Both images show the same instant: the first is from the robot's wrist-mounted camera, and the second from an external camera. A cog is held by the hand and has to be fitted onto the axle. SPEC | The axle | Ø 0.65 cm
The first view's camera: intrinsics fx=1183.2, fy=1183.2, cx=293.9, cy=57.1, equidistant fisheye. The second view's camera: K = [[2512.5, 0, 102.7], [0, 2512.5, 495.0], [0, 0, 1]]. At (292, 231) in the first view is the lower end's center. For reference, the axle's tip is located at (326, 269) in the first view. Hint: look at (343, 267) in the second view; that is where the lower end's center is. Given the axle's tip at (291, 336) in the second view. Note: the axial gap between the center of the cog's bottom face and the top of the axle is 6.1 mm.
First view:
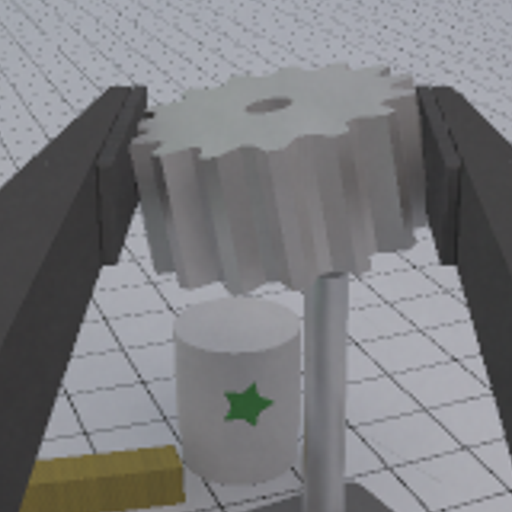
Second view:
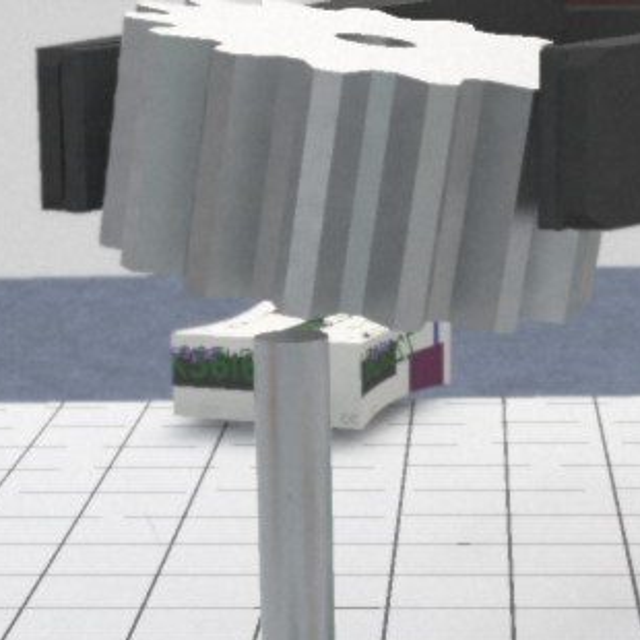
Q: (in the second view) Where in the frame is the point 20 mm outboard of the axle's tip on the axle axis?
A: (285, 98)
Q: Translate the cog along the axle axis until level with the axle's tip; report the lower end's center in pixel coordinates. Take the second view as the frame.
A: (344, 338)
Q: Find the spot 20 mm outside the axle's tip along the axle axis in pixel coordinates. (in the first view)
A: (327, 137)
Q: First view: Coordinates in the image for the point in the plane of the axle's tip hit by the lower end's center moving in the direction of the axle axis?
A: (292, 270)
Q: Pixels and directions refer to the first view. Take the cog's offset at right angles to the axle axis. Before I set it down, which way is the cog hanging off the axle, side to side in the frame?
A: Left
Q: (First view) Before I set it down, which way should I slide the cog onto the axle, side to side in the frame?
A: Right
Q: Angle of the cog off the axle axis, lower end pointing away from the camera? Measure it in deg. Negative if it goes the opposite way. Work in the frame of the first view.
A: 1
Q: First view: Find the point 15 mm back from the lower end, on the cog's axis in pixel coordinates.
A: (273, 131)
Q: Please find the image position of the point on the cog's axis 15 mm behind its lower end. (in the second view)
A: (368, 87)
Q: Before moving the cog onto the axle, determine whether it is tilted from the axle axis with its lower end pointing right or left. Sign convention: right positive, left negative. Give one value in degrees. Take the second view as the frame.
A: -9
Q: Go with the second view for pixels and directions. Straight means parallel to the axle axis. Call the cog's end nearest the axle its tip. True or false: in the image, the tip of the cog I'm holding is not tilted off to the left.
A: False
